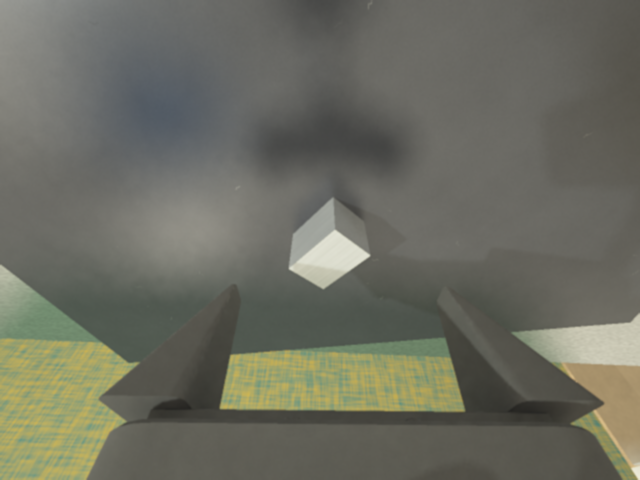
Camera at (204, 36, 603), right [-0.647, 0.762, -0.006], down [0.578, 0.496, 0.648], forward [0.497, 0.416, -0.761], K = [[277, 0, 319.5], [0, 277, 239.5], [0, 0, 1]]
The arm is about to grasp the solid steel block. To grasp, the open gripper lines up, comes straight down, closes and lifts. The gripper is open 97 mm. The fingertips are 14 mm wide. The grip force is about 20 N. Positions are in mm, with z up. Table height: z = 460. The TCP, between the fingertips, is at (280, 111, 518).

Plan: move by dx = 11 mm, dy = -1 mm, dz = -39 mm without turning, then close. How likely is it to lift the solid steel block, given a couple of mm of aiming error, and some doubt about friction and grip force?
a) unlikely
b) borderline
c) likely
c

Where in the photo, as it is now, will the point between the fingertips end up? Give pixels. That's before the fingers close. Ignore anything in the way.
(321, 251)

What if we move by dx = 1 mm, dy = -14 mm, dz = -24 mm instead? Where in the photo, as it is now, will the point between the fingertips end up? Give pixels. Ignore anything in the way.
(317, 247)

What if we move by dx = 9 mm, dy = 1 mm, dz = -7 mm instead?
(329, 291)

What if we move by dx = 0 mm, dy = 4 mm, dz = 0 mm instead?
(346, 297)

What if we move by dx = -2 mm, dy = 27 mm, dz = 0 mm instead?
(380, 312)
